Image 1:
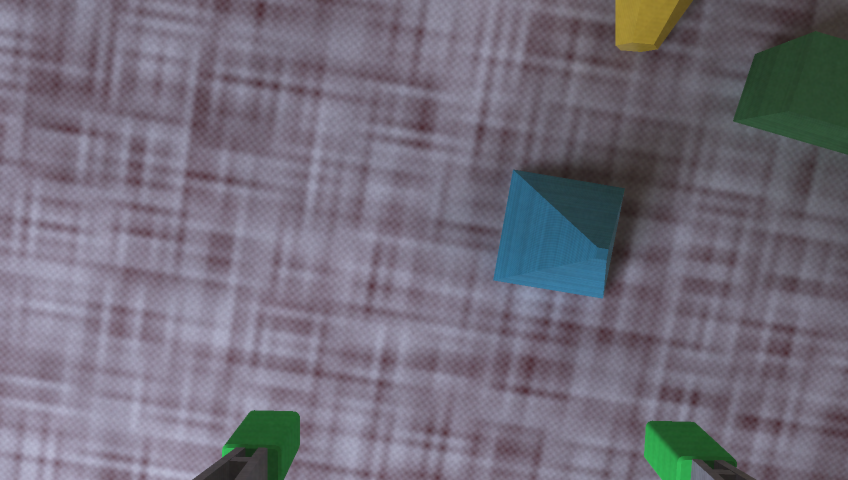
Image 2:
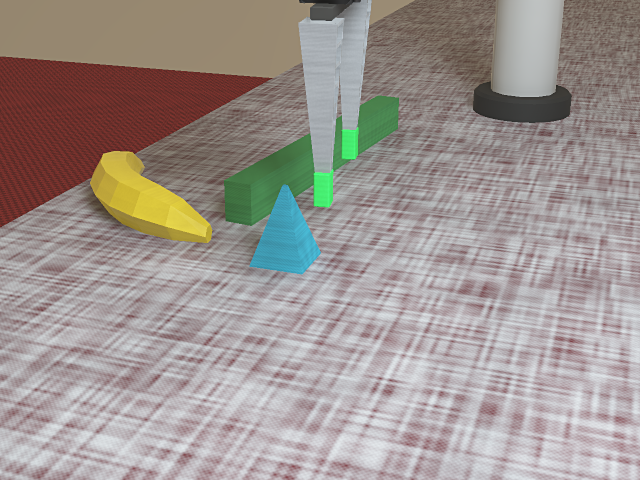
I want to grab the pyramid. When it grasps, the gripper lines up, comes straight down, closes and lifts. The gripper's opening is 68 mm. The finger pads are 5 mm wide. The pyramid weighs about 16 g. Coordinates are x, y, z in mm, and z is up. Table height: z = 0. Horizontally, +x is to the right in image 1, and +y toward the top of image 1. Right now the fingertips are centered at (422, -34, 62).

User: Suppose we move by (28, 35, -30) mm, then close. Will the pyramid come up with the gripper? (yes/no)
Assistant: yes
